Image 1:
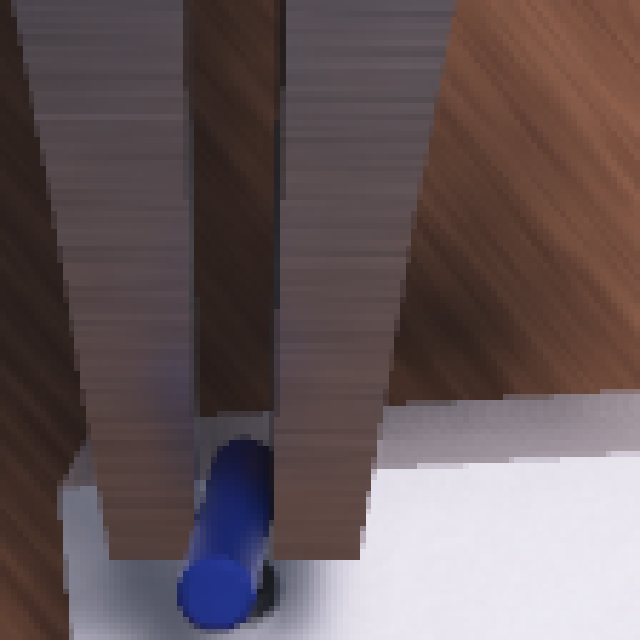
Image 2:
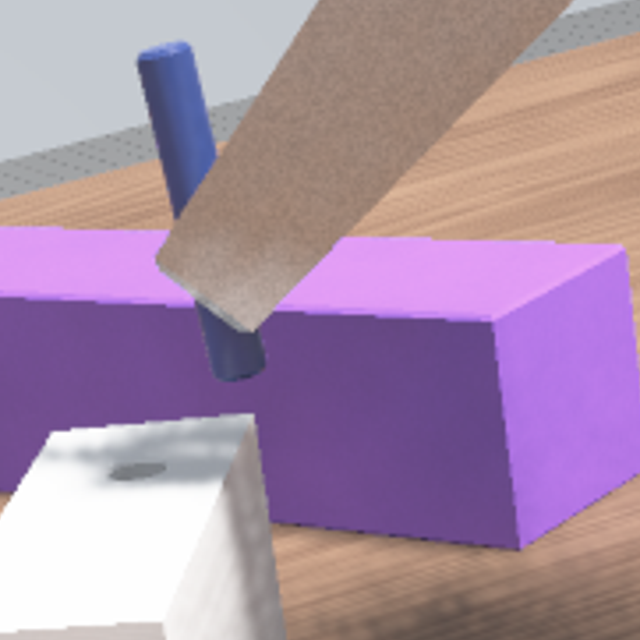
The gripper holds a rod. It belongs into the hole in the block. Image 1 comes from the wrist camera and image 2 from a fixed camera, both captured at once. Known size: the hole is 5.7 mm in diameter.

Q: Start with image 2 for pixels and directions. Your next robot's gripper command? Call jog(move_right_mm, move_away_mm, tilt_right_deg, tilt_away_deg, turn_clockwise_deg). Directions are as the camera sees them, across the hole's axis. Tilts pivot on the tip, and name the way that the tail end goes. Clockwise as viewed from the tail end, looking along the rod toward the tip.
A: jog(-11.1, 3.4, 5, -3, 0)

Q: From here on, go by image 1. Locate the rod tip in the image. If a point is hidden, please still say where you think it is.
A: [245, 468]

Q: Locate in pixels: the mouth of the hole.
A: [244, 589]

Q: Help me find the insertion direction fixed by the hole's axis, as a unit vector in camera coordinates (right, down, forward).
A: [0.03, -0.17, 0.98]

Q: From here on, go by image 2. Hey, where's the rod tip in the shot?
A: [241, 375]

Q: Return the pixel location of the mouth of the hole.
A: [136, 469]

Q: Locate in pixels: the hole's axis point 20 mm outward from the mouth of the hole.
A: [105, 271]

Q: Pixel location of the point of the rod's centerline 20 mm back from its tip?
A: [192, 171]

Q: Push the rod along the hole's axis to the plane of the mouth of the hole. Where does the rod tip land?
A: [254, 462]

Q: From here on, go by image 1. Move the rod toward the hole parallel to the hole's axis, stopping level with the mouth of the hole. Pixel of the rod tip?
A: [248, 450]
